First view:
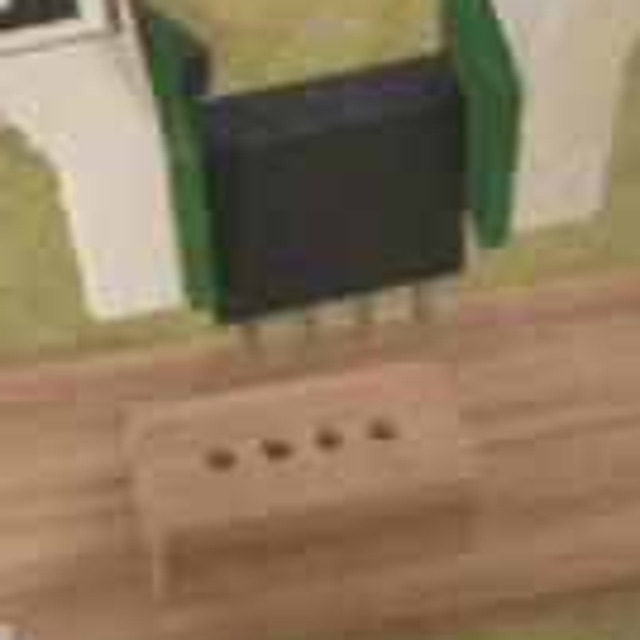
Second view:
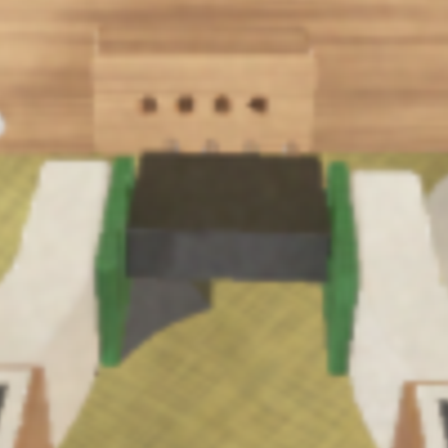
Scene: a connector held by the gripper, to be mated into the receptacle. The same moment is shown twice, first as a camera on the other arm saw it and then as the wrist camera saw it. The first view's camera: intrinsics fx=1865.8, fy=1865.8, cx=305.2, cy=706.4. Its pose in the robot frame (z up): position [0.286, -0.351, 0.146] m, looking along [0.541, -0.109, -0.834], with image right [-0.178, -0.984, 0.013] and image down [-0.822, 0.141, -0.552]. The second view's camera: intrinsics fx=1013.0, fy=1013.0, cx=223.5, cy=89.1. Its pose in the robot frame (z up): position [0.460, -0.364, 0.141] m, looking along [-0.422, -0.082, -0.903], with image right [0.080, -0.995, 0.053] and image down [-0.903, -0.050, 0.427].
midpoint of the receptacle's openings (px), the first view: [303, 442]
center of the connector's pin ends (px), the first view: [336, 341]
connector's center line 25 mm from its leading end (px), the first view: [321, 105]
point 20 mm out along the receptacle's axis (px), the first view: [305, 281]
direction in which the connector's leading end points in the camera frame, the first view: [0.06, 0.55, 0.83]
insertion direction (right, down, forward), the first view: [-0.01, 0.55, 0.83]
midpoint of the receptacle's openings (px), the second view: [204, 105]
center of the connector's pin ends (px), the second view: [231, 145]
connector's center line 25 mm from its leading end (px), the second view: [227, 255]
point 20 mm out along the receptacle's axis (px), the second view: [210, 179]
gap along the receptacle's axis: 12.1 mm
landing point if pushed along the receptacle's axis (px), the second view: [225, 103]
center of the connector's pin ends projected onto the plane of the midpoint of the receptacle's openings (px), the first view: [333, 435]
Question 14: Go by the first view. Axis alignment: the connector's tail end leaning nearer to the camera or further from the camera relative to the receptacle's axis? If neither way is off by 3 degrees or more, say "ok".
ok
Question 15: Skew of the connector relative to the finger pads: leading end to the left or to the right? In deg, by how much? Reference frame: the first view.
left, 0.2 degrees
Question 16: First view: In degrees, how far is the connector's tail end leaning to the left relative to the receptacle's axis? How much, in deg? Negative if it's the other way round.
4.3
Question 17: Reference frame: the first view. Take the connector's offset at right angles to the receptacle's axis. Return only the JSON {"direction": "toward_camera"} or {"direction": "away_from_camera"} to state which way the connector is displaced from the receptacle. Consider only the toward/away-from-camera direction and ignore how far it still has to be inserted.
{"direction": "away_from_camera"}
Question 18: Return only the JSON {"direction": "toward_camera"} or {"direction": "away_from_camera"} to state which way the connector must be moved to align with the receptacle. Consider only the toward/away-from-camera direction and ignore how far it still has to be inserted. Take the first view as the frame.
{"direction": "toward_camera"}
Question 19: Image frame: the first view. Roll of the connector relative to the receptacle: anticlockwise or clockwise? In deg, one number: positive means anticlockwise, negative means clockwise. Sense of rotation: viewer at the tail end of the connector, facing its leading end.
0.0
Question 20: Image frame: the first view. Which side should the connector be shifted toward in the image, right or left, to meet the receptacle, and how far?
Left, 2.8 mm
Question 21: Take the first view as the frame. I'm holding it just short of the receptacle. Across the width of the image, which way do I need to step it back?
To the left.
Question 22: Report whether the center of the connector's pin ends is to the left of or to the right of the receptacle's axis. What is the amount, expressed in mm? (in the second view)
right, 3.0 mm
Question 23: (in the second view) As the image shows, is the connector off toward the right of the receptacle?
Yes
